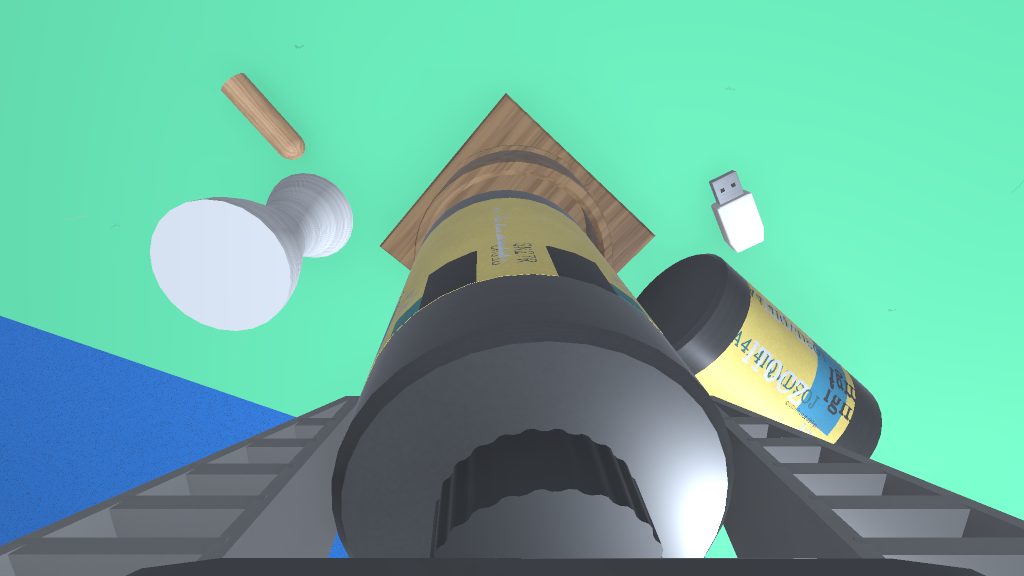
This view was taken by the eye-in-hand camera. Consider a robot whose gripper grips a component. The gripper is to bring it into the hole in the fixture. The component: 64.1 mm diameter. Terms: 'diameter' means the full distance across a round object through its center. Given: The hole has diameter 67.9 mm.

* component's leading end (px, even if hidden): (505, 278)
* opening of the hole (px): (513, 262)
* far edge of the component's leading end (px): (503, 352)
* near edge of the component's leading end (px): (507, 194)
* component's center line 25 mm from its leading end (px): (509, 305)
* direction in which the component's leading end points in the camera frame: [-0.06, -0.35, 0.93]
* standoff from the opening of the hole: 19 mm
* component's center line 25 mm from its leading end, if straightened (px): (503, 305)
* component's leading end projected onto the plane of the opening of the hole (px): (506, 262)
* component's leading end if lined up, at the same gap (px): (513, 278)
